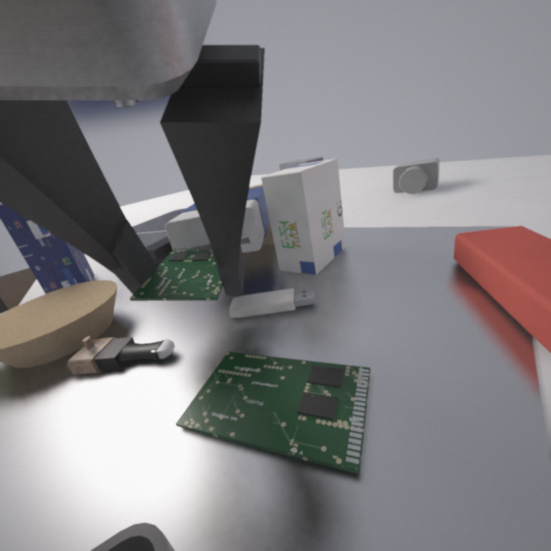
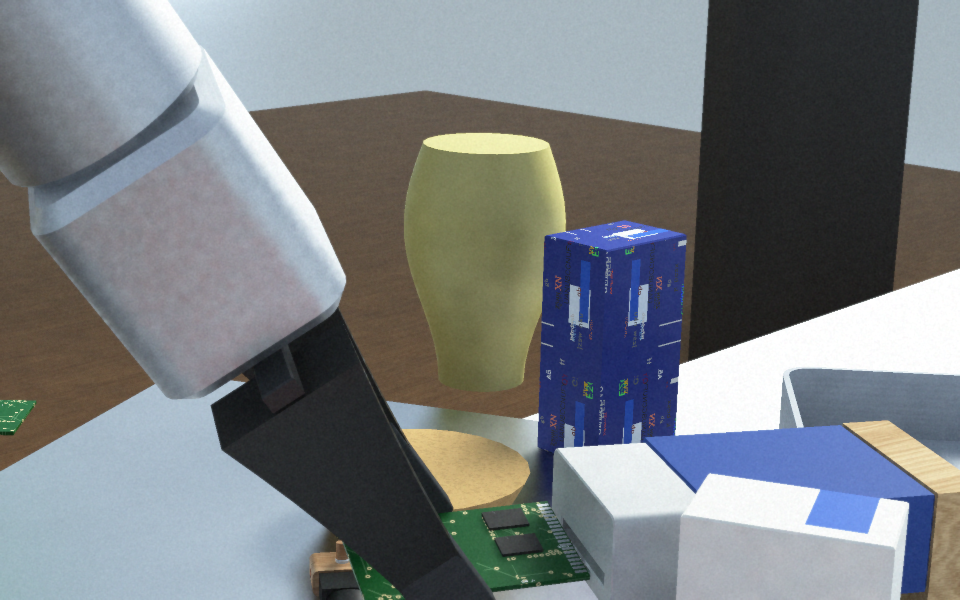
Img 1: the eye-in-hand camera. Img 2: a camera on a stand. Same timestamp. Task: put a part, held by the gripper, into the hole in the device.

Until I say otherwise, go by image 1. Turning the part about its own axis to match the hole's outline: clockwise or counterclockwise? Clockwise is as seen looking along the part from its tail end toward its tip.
Counterclockwise
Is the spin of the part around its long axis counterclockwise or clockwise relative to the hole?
Clockwise
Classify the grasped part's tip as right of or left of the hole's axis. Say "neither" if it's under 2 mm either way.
Left
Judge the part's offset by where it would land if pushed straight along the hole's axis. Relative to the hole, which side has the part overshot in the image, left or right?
Left
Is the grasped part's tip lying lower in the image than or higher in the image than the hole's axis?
Lower
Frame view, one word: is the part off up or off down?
down
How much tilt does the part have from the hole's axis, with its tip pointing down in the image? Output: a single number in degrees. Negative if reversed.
-1
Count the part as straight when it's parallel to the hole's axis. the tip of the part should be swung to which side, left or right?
right
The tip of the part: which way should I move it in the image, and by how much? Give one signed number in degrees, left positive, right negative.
-3°
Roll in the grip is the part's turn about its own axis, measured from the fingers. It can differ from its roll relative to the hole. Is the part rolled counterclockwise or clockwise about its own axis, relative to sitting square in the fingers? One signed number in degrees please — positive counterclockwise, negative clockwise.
0
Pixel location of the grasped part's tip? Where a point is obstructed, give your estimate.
[204, 249]
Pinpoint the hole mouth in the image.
[219, 245]
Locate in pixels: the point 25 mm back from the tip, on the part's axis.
[195, 263]
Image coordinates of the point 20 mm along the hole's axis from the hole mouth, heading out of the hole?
[211, 256]
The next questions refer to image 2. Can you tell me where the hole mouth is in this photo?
[581, 550]
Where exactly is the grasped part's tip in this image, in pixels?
[568, 539]
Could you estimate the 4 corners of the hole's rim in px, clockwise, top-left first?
[561, 517], [603, 574], [603, 587], [560, 529]
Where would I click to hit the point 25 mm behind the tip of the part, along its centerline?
[489, 548]
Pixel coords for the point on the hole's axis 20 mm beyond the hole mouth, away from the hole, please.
[516, 555]
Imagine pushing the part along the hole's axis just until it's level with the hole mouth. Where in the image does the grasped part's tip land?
[571, 538]
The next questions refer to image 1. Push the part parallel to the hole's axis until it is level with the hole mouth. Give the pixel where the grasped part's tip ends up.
[205, 248]
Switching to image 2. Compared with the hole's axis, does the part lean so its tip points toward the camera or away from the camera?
Away
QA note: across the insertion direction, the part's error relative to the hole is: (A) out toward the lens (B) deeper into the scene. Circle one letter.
B
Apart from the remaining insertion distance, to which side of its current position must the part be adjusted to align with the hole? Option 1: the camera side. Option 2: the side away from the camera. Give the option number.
1
